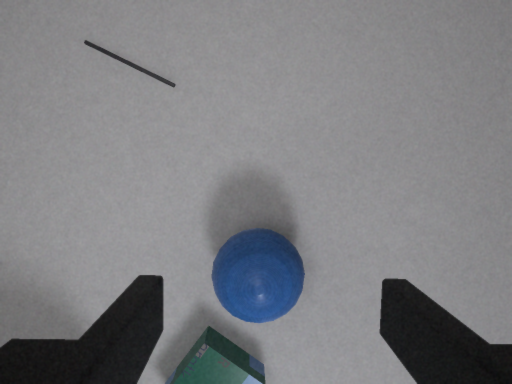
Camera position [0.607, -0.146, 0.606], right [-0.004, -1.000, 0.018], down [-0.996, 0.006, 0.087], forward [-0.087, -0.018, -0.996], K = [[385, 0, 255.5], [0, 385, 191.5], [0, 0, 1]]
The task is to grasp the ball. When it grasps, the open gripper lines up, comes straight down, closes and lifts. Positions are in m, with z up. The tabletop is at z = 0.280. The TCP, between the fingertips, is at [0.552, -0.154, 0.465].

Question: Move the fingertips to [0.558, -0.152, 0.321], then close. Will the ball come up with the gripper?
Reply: No.
